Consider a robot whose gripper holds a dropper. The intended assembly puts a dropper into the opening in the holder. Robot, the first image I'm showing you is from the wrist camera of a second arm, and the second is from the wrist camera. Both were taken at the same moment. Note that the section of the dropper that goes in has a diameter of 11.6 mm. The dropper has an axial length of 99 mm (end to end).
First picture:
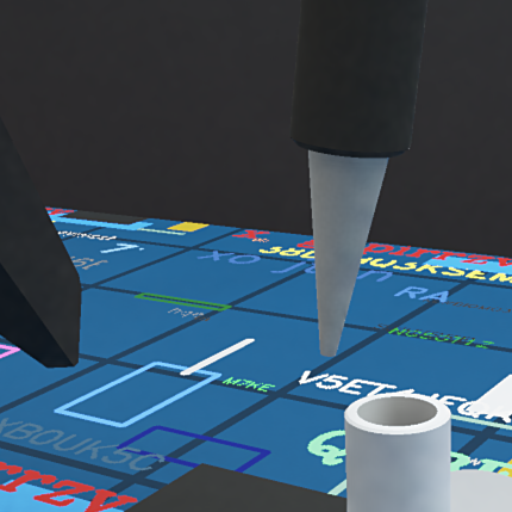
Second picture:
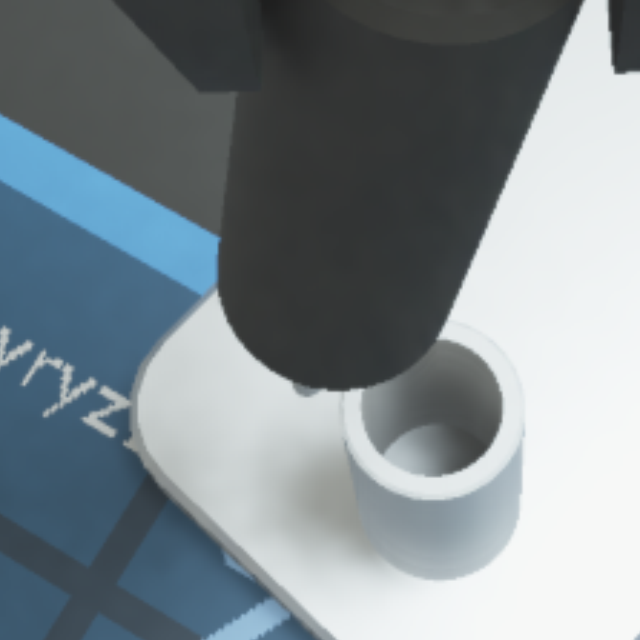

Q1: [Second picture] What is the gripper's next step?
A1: Tilt the dropper's top 7° left, pivoting on its tip. Move the dropper 10 mm right. Then slide it straight in.
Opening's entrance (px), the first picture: (397, 411)
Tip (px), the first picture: (328, 353)
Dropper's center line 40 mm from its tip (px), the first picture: (356, 79)
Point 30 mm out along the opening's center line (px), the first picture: (393, 213)
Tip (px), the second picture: (306, 383)
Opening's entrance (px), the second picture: (431, 406)
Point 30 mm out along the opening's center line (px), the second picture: (423, 305)
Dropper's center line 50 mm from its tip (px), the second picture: (357, 192)
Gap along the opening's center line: 9 mm
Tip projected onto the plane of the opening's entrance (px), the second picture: (313, 411)
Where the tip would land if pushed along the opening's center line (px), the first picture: (330, 413)
